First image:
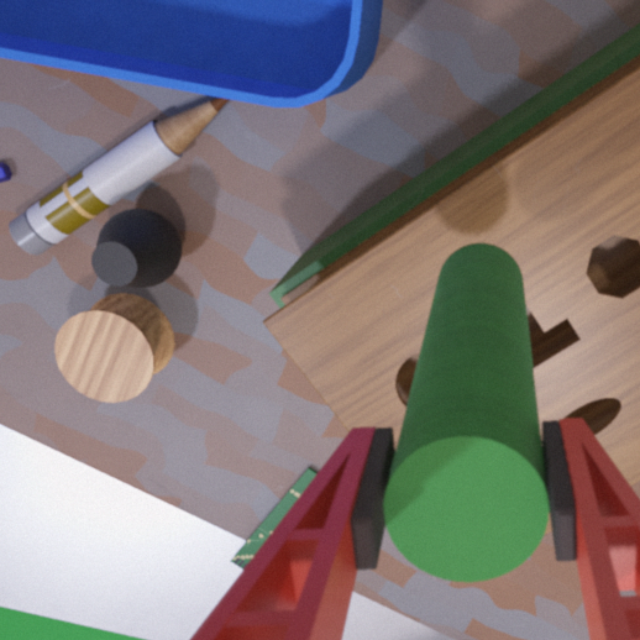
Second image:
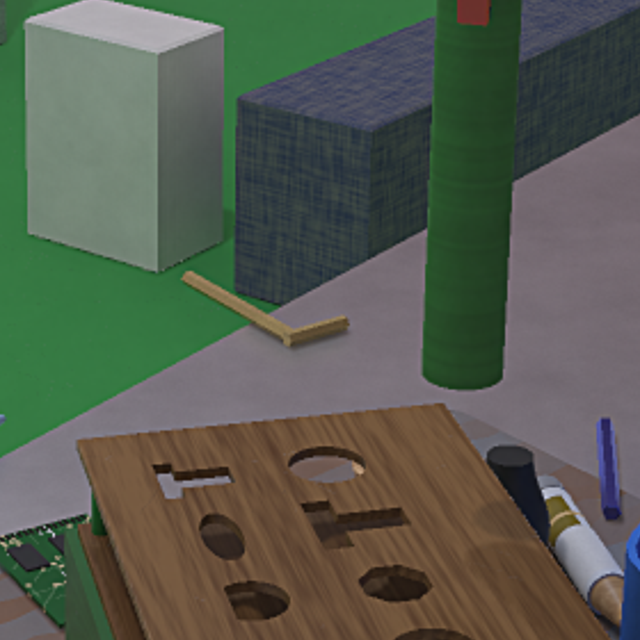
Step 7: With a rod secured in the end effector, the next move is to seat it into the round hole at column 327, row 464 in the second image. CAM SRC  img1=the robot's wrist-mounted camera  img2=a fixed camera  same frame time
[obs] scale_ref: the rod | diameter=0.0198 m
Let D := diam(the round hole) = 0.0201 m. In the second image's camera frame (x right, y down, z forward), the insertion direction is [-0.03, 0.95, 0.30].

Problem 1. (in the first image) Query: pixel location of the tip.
[480, 285]

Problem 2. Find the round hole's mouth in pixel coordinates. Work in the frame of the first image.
[430, 384]

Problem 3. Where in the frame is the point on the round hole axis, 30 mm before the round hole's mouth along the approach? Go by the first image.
[424, 425]

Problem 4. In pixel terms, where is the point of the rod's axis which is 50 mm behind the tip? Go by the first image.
[476, 355]

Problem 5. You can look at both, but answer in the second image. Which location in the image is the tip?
[462, 373]

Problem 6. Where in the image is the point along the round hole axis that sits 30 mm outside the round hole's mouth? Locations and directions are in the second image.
[329, 357]

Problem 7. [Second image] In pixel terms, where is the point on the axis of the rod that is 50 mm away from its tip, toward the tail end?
[471, 179]

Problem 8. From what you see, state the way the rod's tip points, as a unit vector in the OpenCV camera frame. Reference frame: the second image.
[-0.03, 0.96, 0.29]

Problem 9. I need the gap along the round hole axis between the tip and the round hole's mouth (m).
0.0384 m

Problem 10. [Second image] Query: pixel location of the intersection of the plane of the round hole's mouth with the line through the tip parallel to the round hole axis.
[456, 514]

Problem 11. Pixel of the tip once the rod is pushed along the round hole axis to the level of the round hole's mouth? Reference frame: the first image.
[481, 250]

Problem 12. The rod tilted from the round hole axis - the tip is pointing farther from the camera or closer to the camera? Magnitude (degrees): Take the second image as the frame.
closer, 1°

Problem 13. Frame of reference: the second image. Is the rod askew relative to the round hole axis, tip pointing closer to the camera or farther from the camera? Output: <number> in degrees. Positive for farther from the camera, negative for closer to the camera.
-1

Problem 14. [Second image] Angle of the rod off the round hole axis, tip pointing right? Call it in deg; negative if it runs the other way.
0

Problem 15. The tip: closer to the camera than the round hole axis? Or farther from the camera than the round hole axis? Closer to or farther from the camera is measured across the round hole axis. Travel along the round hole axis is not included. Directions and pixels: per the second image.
closer

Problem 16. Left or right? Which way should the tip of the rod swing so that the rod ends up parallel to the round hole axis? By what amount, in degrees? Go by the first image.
left, 1°
